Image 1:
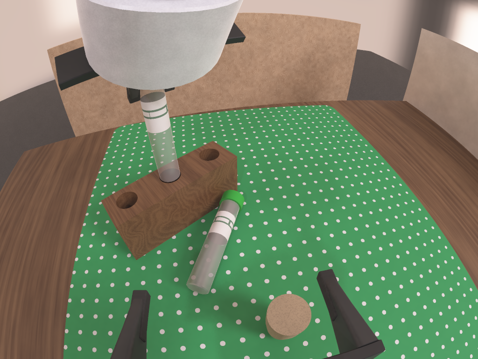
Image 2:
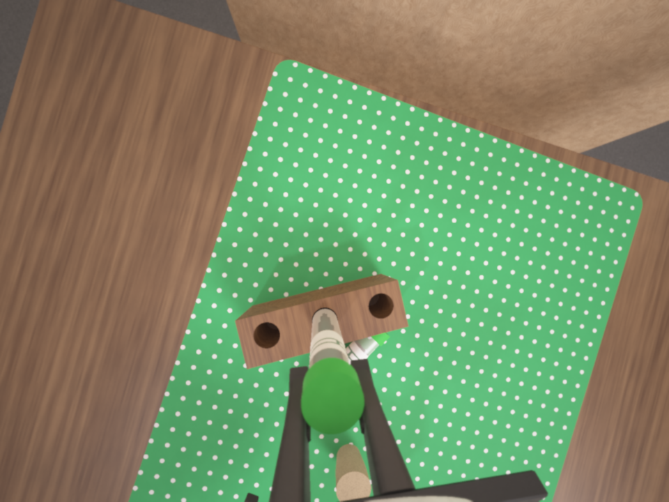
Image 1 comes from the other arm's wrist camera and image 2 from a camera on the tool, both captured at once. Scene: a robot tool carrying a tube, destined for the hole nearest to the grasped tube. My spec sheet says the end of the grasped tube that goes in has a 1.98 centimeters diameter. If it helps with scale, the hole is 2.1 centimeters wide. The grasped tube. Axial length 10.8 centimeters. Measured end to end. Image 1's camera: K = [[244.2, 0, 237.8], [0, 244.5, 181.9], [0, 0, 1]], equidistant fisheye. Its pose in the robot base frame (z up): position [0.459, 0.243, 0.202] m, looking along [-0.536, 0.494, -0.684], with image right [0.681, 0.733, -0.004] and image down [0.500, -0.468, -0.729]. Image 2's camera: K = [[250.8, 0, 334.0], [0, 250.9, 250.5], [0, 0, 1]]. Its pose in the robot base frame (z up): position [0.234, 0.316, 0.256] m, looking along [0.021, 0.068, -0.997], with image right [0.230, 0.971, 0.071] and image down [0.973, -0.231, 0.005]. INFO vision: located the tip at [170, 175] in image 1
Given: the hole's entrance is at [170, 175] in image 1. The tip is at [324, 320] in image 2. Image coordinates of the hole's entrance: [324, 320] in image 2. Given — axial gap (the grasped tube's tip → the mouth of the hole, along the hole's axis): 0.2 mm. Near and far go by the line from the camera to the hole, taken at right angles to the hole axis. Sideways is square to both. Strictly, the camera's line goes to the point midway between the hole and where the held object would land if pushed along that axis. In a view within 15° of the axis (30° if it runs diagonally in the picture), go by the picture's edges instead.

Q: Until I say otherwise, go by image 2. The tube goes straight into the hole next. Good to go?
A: Yes. It's lined up and straight, so slide it straight in.
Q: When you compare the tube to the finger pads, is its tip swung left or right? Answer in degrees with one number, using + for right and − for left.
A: 0.0
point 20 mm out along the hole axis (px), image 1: [166, 158]
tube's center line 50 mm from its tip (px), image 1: [159, 130]
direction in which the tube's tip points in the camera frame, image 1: [0.01, 0.73, 0.69]
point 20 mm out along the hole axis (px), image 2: [325, 328]
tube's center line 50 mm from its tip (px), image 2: [327, 344]
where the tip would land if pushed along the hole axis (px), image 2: [324, 320]
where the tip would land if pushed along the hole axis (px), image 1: [170, 175]
